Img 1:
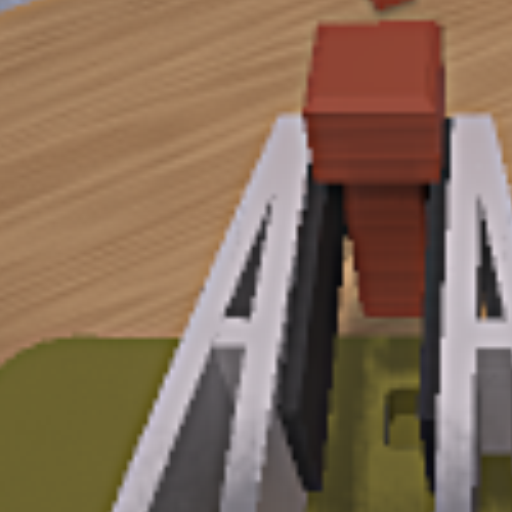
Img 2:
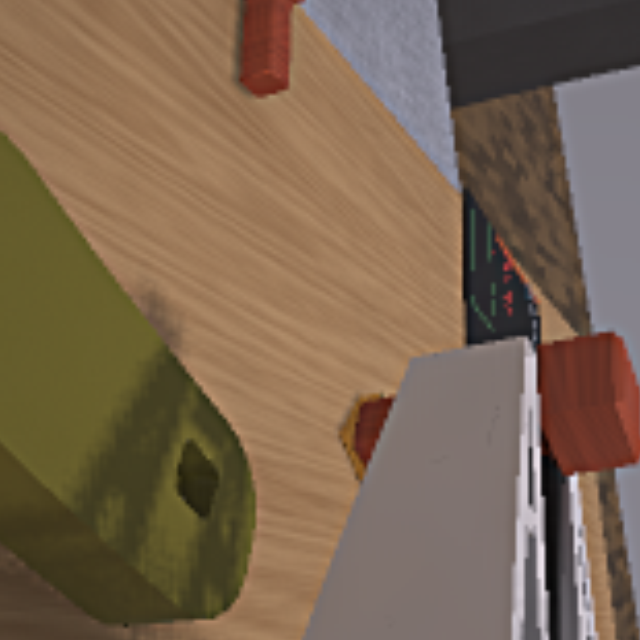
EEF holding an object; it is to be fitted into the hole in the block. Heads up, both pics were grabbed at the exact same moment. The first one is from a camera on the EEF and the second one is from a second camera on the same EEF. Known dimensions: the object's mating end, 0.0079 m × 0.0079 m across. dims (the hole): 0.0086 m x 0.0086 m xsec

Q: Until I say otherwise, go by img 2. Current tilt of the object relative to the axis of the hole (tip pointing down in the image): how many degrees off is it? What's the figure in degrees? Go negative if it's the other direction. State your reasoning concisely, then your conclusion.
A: Tip at (367, 442)
30 mm back along its center line: (606, 400)
If it were straight, that would be at (606, 400)
The difference has a component of 0.0 px down in the image
At about 8.72 px/mm, that's 0.0 / 8.72 = 0.0 mm
Its tail end leans asin(0.0 / 30) = 0° that way
Answer: 0

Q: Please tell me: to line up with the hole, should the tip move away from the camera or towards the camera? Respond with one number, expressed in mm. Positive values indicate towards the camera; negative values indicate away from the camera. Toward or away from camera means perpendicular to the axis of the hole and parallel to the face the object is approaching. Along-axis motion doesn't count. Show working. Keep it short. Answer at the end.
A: Img 2: tip at (367, 442), hole at (198, 479)
Img 1: tip at (400, 289), hole at (419, 416)
Let g be the gap along the axis, d the offset away from img 2's camera, and s the offset downward in img 2
s ≈ -0.9 mm
In img 2 it looks 21.2 mm out along the axis: 0.83 g + 0.56 d = 21.2
In img 1 it looks -0.4 mm across the axis (right is positive): 0.83 d + 0.56 s = -0.4
Solving: g = 25.5 mm, d = 0.1 mm
Answer: 0.1

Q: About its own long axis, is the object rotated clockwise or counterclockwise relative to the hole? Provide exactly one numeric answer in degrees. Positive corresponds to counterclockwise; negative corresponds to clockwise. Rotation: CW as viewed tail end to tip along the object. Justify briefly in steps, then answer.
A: Across its tip, its midline runs from (363, 464) to (371, 420)
Matched to the hole, that would run from (363, 465) to (371, 420)
So it's rolled about 1° clockwise
Answer: -1

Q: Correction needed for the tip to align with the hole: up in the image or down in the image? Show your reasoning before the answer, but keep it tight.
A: Tip at (367, 442), hole at (198, 479)
Gap along the axis ≈ 25.6 mm
Pushed straight in, it lands at (197, 472)
Its miss has a component of 6.7 px up in the image
Scale that way ≈ 7.53 px/mm
Offset = 6.7 / 7.53 = 0.9 mm
Answer: Down
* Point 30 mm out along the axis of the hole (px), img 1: (401, 269)
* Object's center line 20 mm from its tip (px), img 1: (385, 161)
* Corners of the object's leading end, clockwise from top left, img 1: (369, 262), (435, 262), (432, 316), (364, 316)
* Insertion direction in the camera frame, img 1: [0.00, 0.64, 0.77]
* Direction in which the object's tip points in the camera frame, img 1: [0.00, 0.64, 0.77]
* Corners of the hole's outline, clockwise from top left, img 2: (188, 434), (221, 471), (208, 523), (173, 487)
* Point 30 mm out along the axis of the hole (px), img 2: (401, 443)
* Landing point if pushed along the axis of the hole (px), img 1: (416, 411)

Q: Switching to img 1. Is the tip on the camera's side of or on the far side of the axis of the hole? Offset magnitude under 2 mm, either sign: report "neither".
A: neither
